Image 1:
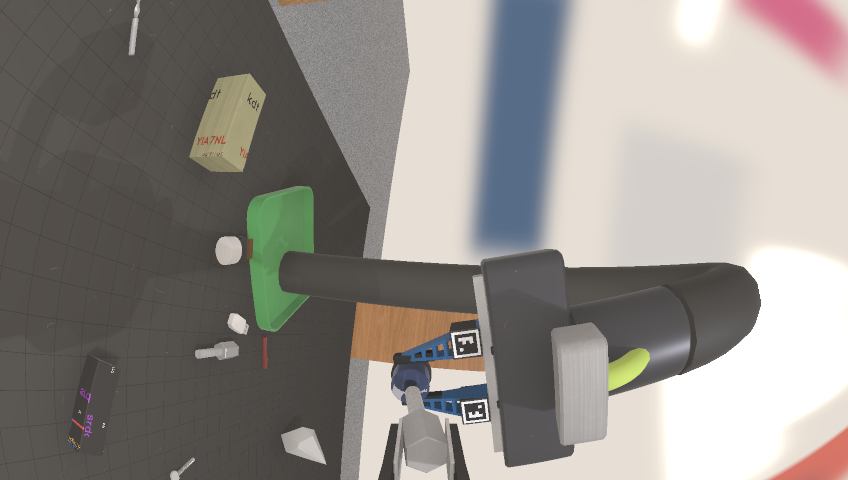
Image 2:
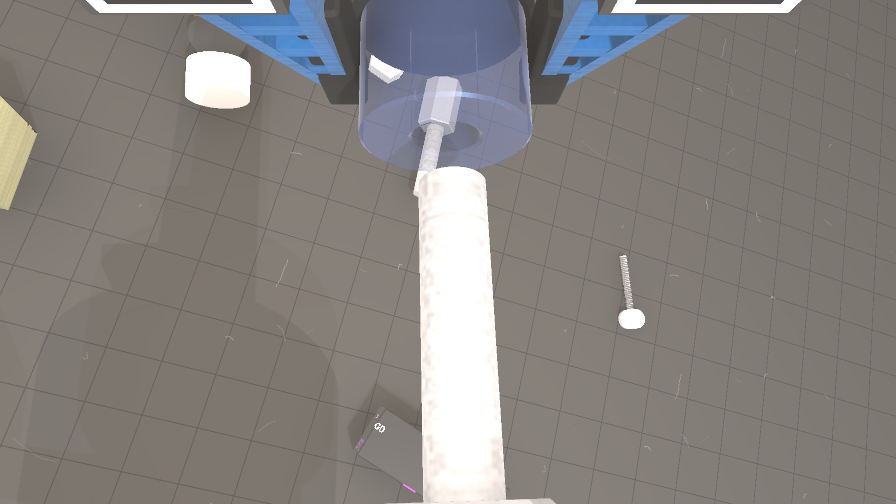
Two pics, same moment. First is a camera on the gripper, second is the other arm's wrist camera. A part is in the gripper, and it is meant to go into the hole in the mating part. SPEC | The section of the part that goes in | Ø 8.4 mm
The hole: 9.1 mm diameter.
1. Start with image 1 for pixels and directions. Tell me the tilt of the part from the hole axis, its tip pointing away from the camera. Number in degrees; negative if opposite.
1
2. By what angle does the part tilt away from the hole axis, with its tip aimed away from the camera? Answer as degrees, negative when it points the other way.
1
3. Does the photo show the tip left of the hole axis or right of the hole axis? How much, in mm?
right, 1.5 mm
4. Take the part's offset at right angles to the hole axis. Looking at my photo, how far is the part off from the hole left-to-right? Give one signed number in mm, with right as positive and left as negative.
+1.5 mm
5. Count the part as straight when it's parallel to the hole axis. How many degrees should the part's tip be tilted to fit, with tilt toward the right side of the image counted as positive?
7°
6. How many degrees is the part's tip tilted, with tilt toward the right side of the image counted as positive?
-7°
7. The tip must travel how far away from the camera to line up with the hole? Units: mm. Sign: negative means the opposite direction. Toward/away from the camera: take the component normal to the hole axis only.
-0.3
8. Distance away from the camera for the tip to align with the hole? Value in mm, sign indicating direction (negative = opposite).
-0.3
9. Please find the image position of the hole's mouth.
[410, 386]
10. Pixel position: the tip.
[412, 392]
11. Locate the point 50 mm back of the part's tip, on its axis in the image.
[423, 440]
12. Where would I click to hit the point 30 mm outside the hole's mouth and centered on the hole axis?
[407, 411]
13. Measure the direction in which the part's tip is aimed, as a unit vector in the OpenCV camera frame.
[-0.12, 0.01, 0.99]
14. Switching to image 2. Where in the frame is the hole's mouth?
[445, 139]
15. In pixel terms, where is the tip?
[452, 183]
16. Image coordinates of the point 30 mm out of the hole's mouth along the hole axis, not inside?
[450, 373]
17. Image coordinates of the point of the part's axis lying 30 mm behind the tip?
[461, 432]
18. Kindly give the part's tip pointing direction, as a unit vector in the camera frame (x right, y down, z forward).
[-0.03, -0.92, 0.38]
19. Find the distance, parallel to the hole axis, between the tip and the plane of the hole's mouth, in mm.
6.8 mm
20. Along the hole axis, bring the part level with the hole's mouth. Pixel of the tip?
[450, 134]
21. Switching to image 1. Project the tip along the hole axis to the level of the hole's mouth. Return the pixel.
[412, 387]
